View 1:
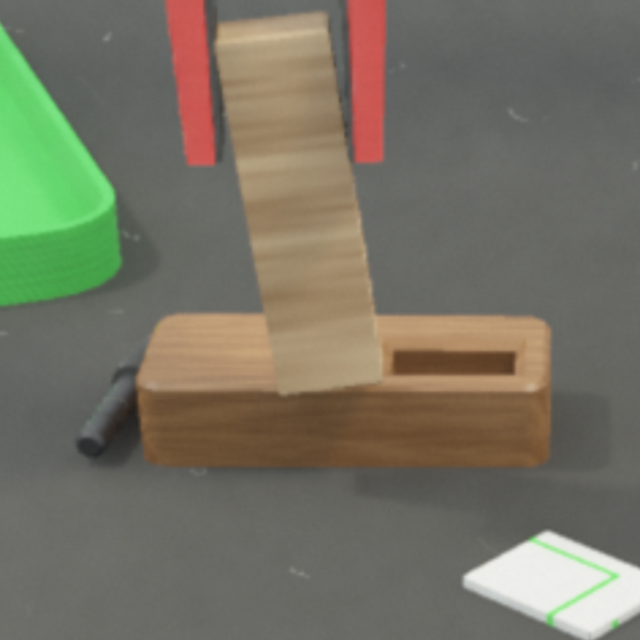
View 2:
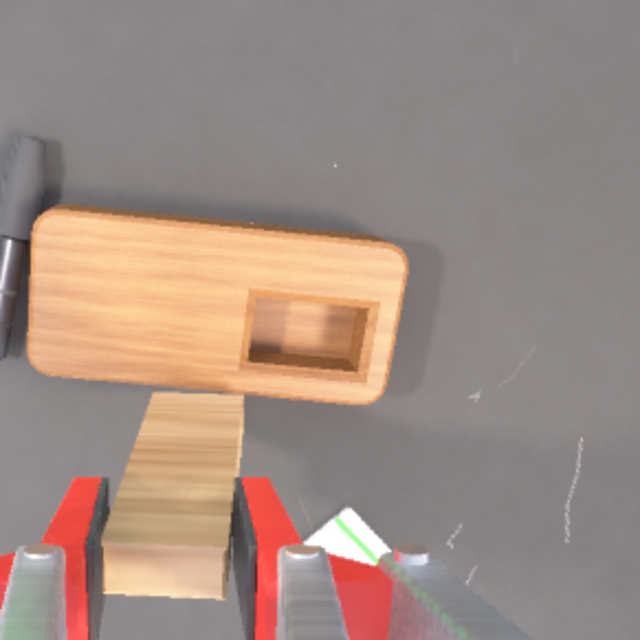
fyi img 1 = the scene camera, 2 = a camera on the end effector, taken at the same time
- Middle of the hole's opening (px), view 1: (452, 356)
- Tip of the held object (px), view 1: (331, 379)
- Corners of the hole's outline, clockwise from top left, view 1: (392, 341), (516, 342), (514, 371), (387, 371)
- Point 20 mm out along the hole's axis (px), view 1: (450, 268)
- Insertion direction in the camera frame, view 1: [-0.03, 0.86, 0.51]
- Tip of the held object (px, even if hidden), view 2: (198, 412)
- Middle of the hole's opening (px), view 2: (308, 337)
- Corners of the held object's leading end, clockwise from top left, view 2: (156, 394), (240, 396), (239, 430), (157, 427)
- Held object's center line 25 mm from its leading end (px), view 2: (189, 453)
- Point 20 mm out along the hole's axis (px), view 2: (320, 356)
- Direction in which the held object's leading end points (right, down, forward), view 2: [0.10, -0.45, 0.89]
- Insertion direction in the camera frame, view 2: [0.01, -0.38, 0.92]
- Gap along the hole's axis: 3.5 mm
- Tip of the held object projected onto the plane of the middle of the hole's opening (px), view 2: (198, 408)
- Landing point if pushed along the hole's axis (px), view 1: (332, 395)
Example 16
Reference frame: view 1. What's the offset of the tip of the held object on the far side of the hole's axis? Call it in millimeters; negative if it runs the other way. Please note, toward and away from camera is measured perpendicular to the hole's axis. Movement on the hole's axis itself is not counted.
-17.3
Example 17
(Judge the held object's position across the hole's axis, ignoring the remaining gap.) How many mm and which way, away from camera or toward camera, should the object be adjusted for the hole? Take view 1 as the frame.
17.3 mm away from the camera.
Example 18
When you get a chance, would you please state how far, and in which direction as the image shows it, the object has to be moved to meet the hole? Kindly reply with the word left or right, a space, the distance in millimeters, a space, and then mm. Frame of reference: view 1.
right 25.1 mm
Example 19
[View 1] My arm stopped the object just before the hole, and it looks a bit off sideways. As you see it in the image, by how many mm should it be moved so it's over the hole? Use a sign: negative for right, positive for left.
-25.1 mm
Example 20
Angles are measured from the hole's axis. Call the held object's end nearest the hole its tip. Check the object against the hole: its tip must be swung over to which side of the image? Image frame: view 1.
Left
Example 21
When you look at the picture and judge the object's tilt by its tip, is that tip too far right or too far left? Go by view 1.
The tip is too far right.
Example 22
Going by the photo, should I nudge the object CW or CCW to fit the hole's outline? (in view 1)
Nudge it 6° CW.
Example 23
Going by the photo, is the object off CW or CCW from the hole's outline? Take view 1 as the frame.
It's off 6° CCW.
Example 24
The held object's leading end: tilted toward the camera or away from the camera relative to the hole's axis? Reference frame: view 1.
Away
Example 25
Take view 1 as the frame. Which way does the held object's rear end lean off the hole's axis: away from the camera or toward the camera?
Toward
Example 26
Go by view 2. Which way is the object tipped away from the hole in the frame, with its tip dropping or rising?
rising
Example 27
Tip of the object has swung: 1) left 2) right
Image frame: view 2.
2
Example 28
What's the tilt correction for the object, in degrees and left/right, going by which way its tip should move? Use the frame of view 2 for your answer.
5° left
